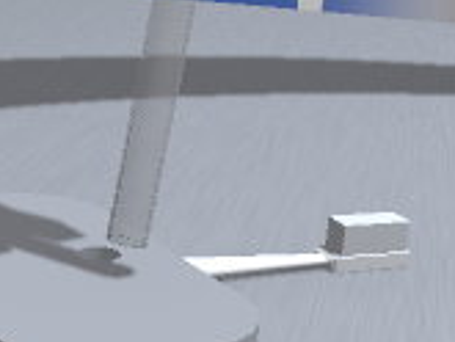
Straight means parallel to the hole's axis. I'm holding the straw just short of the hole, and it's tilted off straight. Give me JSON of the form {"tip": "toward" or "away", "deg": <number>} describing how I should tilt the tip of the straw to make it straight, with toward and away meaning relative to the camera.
{"tip": "away", "deg": 5}

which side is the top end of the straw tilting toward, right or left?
right

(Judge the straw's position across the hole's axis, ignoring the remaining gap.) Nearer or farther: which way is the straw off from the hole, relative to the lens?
Nearer

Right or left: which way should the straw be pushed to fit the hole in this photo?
It should be pushed to the left.

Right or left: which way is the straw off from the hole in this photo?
It's off to the right.
